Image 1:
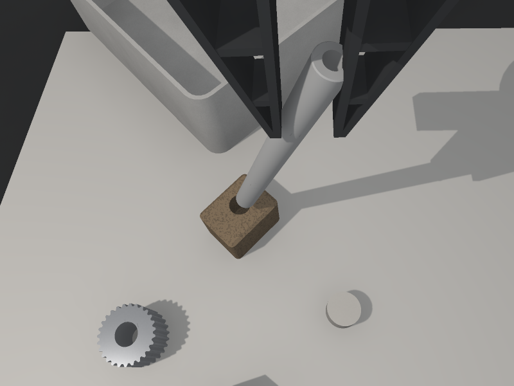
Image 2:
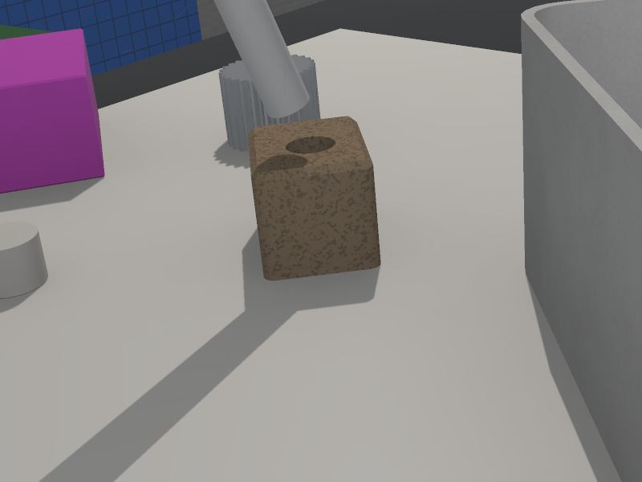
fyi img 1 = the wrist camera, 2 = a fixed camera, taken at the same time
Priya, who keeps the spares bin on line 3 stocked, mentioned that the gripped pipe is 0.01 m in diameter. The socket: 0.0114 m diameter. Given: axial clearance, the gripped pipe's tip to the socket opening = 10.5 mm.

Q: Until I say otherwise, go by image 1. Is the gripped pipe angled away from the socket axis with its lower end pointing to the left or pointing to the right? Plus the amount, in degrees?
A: left, 13°
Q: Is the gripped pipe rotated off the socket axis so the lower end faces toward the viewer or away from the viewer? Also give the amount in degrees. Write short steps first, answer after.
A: Lower end at [245, 198]
50 mm back along its center line: [266, 166]
If it were straight, that would be at [229, 147]
The difference has a component of 25.6 px toward the viewer
At about 2.27 px/mm, that's 25.6 / 2.27 = 11.3 mm
Its tail end leans asin(11.3 / 50) = 13° that way, so its lower end points away from the viewer
Answer: away, 13°
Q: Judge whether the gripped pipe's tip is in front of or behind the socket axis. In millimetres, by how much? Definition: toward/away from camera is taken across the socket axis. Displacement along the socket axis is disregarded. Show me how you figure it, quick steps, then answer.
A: Image 1: lower end at [245, 198], socket at [239, 204]
Image 2: lower end at [288, 105], socket at [310, 144]
Let g be the gap along the axis, d the offset away from image 1's camera, and s the offset to the right in image 1
s ≈ 4.0 mm
In image 1 it looks 1.9 mm out along the axis: 0.4 g + 0.92 d - 0.02 s = 1.9
In image 2 it looks 9.0 mm out along the axis: 0.94 g - 0.13 d - 0.3 s = 9.0
Solving: g = 10.5 mm, d = -2.4 mm
Answer: in front, 2.4 mm
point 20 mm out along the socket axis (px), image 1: [234, 188]
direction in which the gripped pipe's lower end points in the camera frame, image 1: [-0.18, 0.26, 0.95]
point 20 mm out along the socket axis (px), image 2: [301, 58]
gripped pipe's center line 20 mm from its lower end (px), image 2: [251, 25]
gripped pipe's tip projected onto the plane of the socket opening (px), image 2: [293, 150]
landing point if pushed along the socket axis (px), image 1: [248, 206]
